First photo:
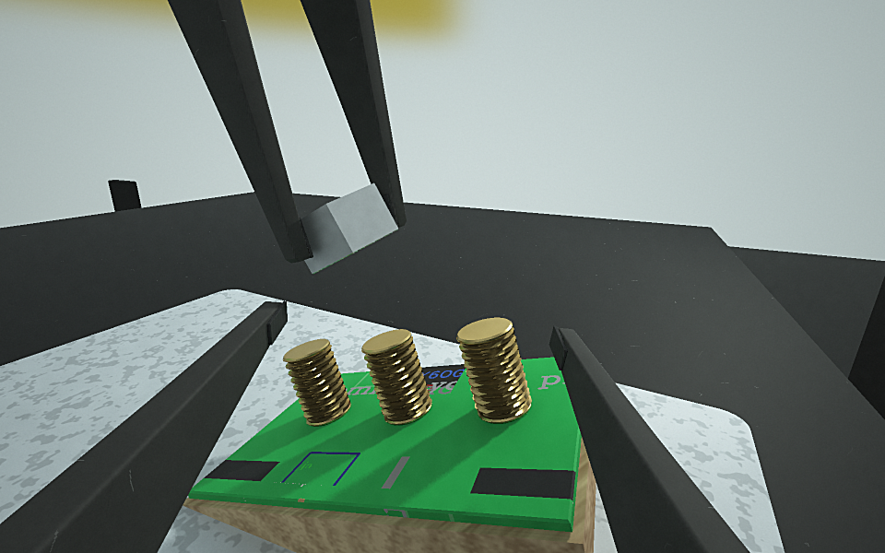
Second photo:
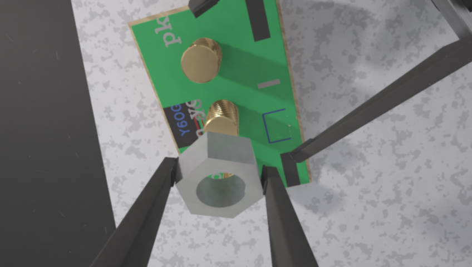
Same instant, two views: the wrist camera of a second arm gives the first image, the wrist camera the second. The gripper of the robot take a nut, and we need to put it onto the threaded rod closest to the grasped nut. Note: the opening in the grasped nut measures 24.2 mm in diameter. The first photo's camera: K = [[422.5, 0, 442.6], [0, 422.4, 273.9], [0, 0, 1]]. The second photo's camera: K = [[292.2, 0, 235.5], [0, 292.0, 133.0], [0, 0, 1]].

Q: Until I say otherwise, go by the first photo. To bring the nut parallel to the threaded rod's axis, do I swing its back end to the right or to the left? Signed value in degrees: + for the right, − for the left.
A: 11
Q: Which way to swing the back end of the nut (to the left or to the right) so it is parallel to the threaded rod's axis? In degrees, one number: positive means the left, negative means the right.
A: -11
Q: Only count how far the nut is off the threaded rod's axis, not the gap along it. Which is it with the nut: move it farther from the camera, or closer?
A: Move it farther from the camera, 1.9 mm.
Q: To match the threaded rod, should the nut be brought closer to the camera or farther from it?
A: Farther
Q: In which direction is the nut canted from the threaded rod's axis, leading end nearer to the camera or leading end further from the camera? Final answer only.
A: nearer
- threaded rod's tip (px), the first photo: [386, 339]
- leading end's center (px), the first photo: [358, 250]
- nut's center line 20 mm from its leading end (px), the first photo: [334, 207]
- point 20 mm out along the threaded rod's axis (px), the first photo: [373, 297]
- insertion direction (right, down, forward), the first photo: [0.26, 0.94, 0.20]
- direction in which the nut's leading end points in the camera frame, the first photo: [0.46, 0.88, 0.15]
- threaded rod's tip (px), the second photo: [220, 132]
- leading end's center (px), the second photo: [219, 162]
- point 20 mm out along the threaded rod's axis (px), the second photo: [219, 146]
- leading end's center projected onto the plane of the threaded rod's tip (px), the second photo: [222, 130]
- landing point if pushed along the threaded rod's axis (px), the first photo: [386, 340]
